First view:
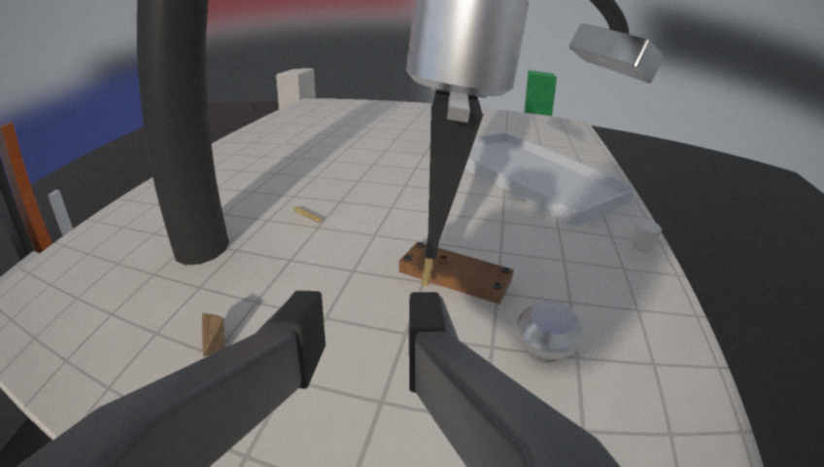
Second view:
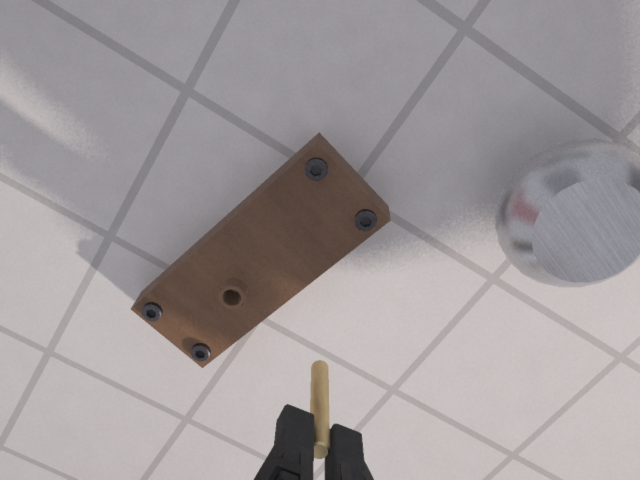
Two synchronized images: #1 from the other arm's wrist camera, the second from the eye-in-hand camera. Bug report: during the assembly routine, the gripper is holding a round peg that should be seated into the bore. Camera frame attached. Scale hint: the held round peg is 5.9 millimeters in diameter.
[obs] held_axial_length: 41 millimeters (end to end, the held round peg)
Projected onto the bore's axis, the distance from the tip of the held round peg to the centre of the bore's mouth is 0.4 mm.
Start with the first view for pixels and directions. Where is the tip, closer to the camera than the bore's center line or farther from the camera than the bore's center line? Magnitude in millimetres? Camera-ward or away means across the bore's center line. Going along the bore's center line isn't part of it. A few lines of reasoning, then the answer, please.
The first view: tip at (425, 284), bore at (443, 257)
The second view: tip at (319, 366), bore at (231, 297)
Let g be the gap along the axis, d the offset away from the first view's camera, and s the offset to the right in the first view
s ≈ -12.6 mm
In the first view it looks -20.5 mm out along the axis: 0.83 g + 0.56 d + 0.01 s = -20.5
In the second view it looks 35.9 mm across the axis (right is positive): -1.0 d + 0.08 s = 35.9
Solving: g = 0.4 mm, d = -36.9 mm
Answer: 36.9 mm closer

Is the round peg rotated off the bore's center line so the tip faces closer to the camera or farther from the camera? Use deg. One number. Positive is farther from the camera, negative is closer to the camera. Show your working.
Tip at (425, 284)
20 mm back along its center line: (429, 262)
If it were straight, that would be at (426, 261)
The difference has a component of 0.0 px closer to the camera
At about 0.82 px/mm, that's 0.0 / 0.82 = 0.0 mm
Its tail end leans asin(0.0 / 20) = 0° that way
Answer: 0
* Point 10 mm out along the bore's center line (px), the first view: (444, 246)
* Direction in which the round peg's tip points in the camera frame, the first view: [-0.12, 0.85, 0.52]
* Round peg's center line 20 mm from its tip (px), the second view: (319, 403)
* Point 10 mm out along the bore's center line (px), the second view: (225, 315)
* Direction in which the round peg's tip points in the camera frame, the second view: [0.00, -0.34, 0.94]
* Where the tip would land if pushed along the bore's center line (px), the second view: (319, 365)
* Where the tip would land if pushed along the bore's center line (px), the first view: (425, 284)

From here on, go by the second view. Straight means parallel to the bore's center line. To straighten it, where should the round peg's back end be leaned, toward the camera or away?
It should be leaned away from the camera.

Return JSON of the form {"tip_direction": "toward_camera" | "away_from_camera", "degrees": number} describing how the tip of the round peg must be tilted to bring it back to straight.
{"tip_direction": "toward_camera", "degrees": 6}
